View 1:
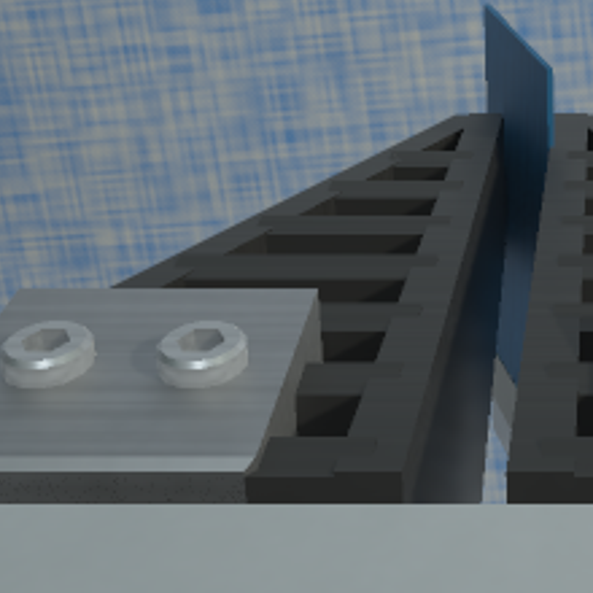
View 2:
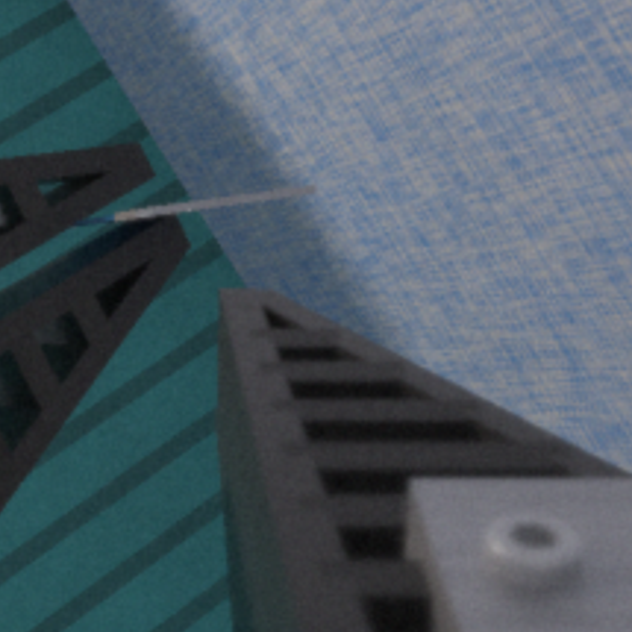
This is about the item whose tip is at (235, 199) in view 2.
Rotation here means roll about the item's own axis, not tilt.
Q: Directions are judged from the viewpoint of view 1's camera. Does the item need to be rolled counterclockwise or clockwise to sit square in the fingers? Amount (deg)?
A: 20° clockwise

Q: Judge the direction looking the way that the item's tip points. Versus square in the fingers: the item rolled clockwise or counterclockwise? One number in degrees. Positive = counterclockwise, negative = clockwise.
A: 20

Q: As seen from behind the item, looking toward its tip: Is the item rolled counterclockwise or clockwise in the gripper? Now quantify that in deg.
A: 20° counterclockwise
